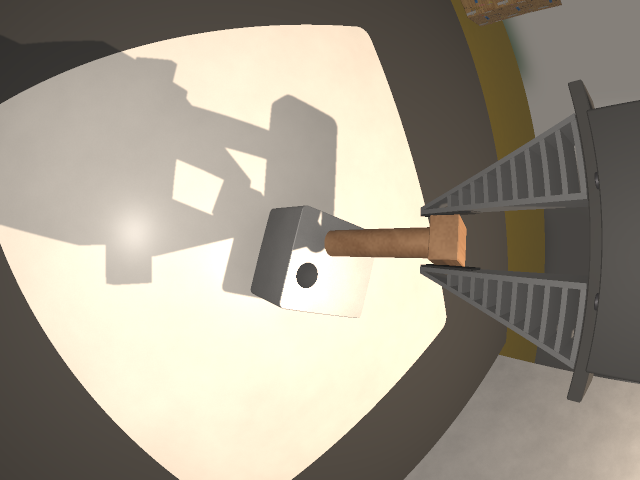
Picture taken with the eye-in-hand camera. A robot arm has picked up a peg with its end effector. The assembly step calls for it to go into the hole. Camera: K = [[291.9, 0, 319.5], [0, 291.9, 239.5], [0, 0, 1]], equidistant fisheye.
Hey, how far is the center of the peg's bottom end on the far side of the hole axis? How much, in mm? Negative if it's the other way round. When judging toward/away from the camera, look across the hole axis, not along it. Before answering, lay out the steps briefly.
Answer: Tip at (332, 243), hole at (307, 275)
Gap along the axis ≈ 9.7 mm
Pushed straight in, it lands at (322, 242)
Its miss has a component of 9.3 px to the far side
Scale that way ≈ 1.3 px/mm
Offset = 9.3 / 1.3 = 7.2 mm
=> 7.2
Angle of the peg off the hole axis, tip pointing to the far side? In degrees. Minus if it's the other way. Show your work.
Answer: Tip at (332, 243)
50 mm back along its center line: (411, 242)
If it were straight, that would be at (398, 249)
The difference has a component of 15.5 px to the far side
At about 1.2 px/mm, that's 15.5 / 1.2 = 12.9 mm
Its back end leans asin(12.9 / 50) = 15° that way, so its tip points to the near side
=> -15
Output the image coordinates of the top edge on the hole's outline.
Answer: (309, 262)
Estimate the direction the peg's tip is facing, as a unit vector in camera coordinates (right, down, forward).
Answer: [-0.79, 0.01, 0.61]
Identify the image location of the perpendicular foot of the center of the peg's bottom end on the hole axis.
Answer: (316, 277)
